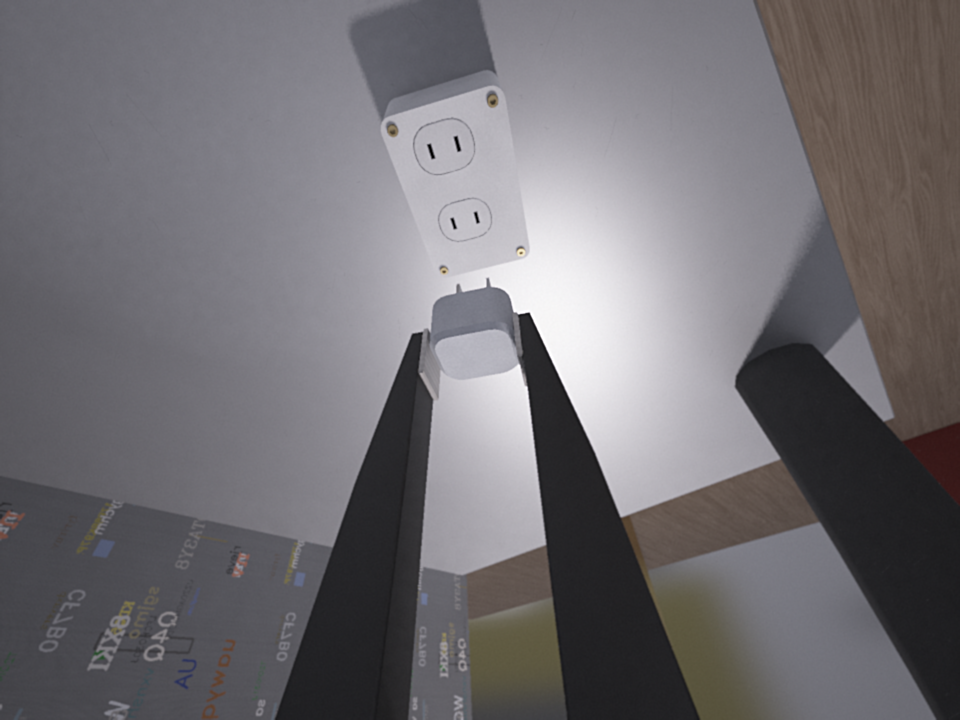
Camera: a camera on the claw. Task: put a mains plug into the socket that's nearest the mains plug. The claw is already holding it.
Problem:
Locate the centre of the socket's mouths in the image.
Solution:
(465, 220)
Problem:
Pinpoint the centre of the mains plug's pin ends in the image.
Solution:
(474, 285)
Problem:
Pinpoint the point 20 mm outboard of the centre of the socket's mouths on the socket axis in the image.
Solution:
(466, 240)
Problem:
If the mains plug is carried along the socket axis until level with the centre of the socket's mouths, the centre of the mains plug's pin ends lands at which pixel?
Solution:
(468, 218)
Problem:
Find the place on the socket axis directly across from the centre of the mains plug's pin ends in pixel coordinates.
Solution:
(470, 288)
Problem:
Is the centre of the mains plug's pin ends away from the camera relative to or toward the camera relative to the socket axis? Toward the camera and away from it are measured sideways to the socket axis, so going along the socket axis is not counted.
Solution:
toward
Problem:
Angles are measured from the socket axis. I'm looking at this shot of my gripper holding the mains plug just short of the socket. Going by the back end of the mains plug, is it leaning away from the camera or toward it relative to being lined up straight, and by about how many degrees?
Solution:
Away from the camera, 2°
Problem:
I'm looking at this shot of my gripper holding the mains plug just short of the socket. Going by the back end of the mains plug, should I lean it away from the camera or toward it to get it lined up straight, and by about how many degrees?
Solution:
Toward the camera, 2°
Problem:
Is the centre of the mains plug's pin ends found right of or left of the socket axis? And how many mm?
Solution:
right, 1.7 mm
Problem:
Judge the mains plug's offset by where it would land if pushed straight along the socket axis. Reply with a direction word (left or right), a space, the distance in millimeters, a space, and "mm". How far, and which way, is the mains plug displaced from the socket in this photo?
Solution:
right 1.7 mm
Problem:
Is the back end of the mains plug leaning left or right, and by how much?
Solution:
Left, 2°
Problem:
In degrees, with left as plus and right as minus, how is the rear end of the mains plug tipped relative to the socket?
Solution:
+2°
